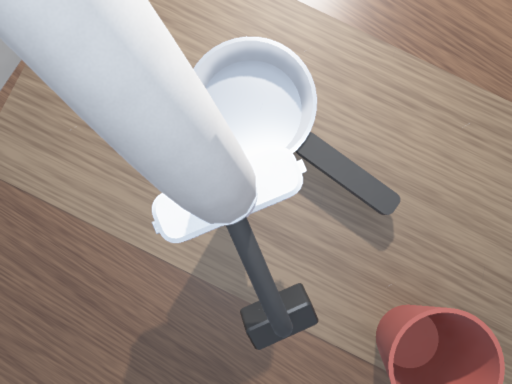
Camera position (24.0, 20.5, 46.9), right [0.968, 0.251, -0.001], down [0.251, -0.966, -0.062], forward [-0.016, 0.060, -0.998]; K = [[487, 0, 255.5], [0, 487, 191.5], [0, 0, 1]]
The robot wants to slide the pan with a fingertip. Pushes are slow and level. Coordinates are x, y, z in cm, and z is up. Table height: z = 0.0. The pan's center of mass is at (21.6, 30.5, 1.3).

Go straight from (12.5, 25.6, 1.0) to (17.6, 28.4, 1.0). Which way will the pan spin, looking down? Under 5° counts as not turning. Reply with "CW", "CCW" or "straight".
straight
